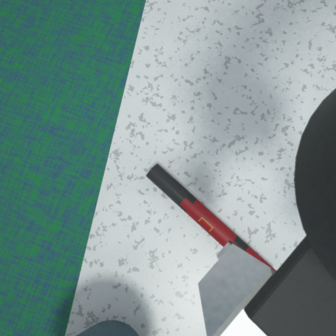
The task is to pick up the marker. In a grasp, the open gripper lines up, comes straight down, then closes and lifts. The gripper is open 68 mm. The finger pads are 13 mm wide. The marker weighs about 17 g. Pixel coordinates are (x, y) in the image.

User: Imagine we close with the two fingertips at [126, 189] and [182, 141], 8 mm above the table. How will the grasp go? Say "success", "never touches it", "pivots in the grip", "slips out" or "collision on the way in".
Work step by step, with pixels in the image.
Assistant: Way in: clear.
The fingers overlap it by 8 mm from their tips.
Width at the pads: 16 mm
Once gripped, the pads press on it head-on.
Weight: about 17 g
Center of mass: [209, 221], 68 mm horizontally from the middle of where it's gripped
The pads can hold that.
Answer: success
